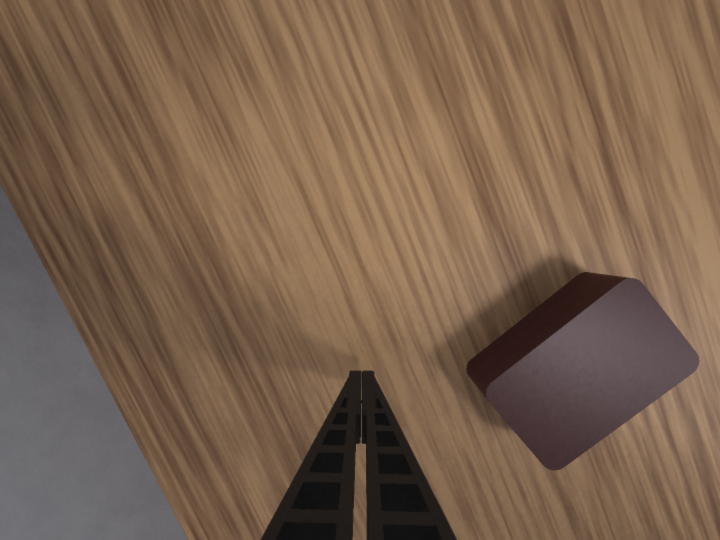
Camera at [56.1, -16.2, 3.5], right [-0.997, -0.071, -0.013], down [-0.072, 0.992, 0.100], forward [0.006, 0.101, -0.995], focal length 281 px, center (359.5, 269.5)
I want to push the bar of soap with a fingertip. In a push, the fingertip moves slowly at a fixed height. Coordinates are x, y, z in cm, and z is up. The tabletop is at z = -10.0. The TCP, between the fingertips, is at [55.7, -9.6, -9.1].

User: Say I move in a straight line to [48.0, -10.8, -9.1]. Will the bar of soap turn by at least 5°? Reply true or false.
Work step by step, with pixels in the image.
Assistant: The push goes from [361, 381] to [531, 369].
In the image, it goes mostly right.
The center of mass is at [571, 365]. Projected to the push's height, it's at [567, 363].
The push's line passes through the center of mass.
Pushing right, through the center of mass, slides it with almost no turn.
Answer: false

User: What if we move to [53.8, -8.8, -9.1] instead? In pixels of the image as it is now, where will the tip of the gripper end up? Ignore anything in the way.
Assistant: [402, 401]

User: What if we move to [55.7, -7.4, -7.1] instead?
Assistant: [357, 457]
